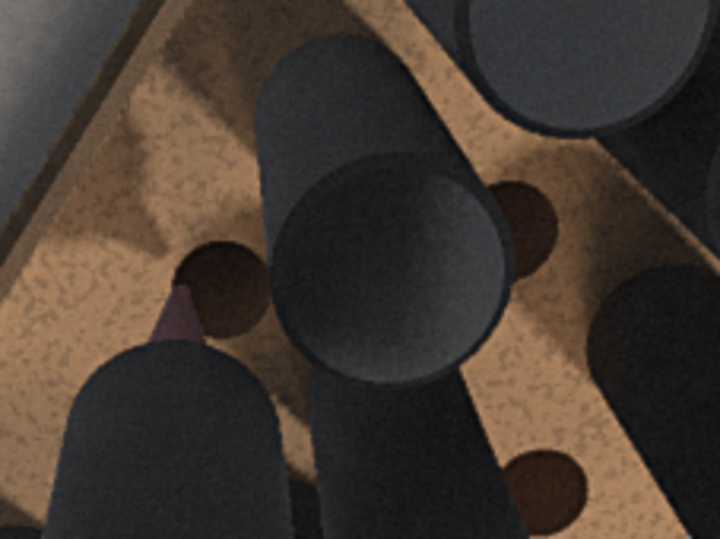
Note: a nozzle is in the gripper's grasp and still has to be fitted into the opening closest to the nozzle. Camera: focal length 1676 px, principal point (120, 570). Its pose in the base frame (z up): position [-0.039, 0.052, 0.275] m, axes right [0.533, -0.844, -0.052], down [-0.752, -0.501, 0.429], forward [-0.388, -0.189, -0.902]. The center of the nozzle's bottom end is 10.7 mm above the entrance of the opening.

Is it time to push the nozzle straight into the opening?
No. Move the nozzle 4.8 mm right and 2.4 mm to the far side. Then guide it straight in.
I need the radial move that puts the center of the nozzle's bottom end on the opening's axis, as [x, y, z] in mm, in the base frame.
[0.5, -5.4, 0.0]
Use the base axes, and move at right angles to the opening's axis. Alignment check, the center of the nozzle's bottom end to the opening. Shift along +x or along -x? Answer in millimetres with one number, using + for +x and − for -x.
0.5
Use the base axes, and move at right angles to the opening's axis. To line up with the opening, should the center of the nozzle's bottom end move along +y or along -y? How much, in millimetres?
-y, 5.4 mm
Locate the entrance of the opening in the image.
(221, 290)
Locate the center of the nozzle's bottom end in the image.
(179, 294)
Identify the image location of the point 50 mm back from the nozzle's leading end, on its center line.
(172, 456)
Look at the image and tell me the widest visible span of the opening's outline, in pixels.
102 px
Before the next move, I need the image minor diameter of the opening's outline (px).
98 px
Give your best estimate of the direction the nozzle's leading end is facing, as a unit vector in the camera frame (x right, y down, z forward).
[0.04, -0.43, 0.90]
